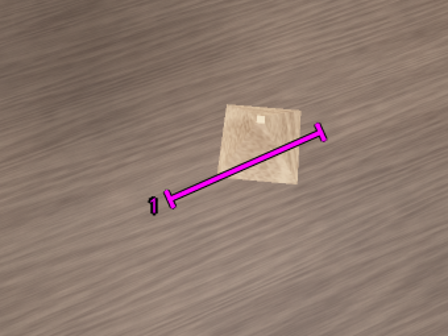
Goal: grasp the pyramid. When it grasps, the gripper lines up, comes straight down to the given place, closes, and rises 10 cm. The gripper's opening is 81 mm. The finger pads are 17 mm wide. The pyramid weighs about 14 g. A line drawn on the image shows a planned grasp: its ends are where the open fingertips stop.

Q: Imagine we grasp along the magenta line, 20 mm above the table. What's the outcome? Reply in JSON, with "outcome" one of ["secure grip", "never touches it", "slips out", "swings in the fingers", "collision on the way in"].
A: {"outcome": "slips out"}
